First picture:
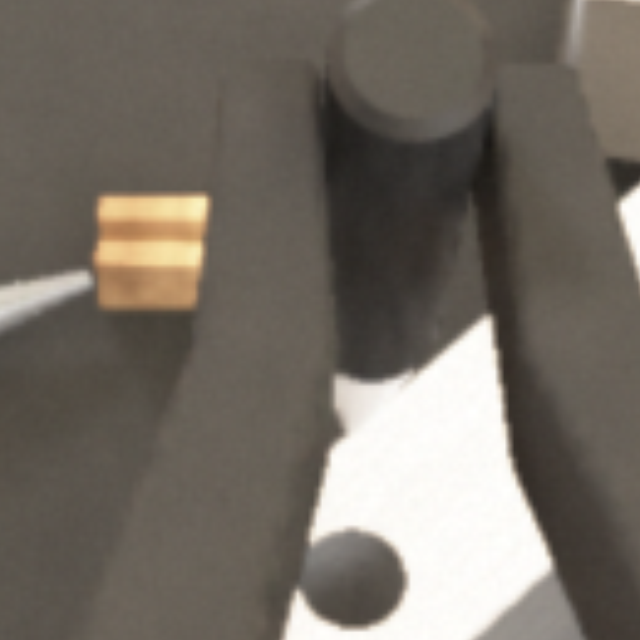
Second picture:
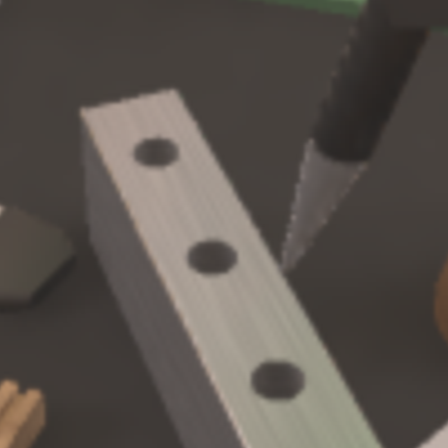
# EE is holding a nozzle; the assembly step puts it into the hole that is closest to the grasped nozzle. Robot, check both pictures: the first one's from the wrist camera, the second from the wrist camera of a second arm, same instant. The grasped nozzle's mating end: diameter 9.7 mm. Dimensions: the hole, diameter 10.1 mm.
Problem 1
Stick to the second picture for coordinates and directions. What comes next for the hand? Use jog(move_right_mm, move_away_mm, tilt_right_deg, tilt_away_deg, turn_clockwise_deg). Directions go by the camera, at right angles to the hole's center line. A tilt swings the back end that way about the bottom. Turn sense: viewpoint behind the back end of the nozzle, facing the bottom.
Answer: jog(-0.4, 0.7, -14, 4, 0)
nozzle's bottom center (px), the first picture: [353, 423]
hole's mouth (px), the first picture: [352, 578]
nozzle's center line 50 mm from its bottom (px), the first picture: [384, 230]
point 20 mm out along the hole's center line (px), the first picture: [357, 470]
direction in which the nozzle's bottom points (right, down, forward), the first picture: [0.02, 0.44, 0.90]
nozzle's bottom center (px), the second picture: [286, 267]
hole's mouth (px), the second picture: [277, 380]
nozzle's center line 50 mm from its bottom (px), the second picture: [385, 43]
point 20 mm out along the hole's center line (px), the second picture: [282, 303]
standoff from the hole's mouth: 29 mm
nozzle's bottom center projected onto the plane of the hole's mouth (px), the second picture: [279, 383]
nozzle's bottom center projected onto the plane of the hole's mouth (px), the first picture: [346, 584]
